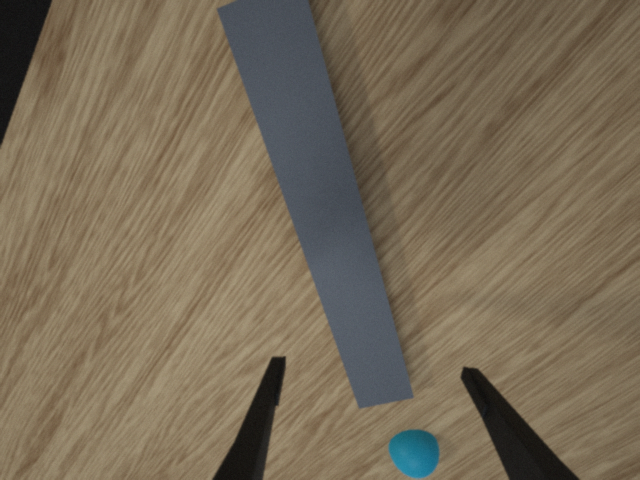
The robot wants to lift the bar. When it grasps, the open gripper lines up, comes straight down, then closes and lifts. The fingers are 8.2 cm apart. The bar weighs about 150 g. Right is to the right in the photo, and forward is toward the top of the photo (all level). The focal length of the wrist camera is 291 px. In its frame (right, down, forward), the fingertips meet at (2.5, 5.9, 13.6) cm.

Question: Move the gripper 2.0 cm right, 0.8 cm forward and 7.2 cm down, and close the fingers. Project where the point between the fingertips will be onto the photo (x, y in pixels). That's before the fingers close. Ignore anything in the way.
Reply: (389, 279)

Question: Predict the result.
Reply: A finger hits the bar on the way in.

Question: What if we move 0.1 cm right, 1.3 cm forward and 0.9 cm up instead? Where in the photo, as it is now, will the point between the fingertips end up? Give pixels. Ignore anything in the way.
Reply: (379, 359)

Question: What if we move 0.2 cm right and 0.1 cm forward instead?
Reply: (378, 365)
